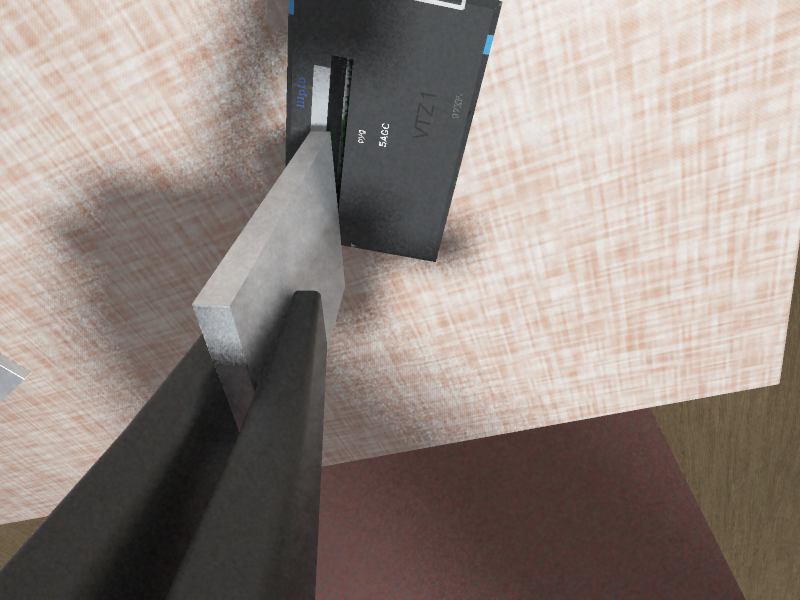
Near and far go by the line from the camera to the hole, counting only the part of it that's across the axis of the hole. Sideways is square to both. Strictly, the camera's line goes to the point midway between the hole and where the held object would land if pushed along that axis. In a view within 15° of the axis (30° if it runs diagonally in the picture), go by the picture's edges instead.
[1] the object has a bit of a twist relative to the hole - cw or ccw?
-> ccw
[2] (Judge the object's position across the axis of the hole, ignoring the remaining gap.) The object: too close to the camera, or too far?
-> Too far
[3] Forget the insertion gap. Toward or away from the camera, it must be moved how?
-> Toward the camera
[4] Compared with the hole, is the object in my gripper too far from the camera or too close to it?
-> It's too far from the camera.
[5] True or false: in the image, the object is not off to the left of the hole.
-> True
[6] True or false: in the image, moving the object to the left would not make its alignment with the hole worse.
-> True
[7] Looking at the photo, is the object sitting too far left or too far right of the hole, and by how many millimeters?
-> Too far right, 7.1 mm
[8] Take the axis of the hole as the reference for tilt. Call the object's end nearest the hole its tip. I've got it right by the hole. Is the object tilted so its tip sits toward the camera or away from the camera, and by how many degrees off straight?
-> Tip toward the camera, 2°
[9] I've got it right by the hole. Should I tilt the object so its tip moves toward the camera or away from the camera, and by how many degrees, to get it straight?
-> Tip away from the camera, 2°
